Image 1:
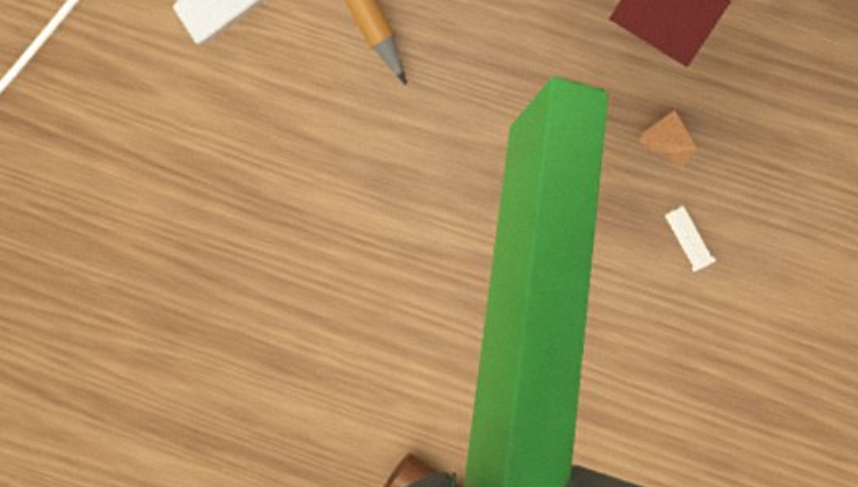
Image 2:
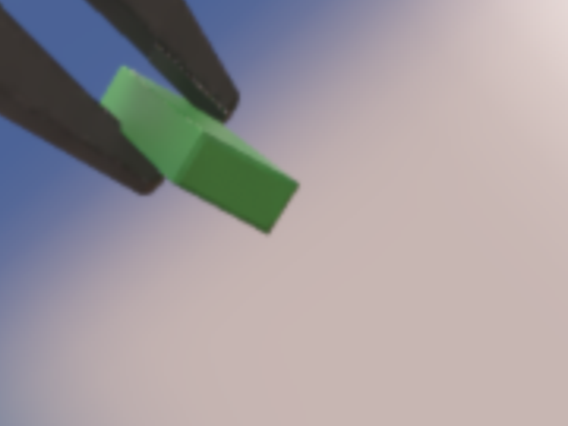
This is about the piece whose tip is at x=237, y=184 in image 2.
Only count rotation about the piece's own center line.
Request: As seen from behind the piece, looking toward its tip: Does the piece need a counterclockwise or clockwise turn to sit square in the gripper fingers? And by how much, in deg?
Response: counterclockwise, 19°
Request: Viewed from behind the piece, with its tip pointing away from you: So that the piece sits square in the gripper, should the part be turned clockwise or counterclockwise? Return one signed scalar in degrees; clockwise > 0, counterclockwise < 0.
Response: -19
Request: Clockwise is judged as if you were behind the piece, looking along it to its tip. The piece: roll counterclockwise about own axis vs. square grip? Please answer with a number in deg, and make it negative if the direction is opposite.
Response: -19
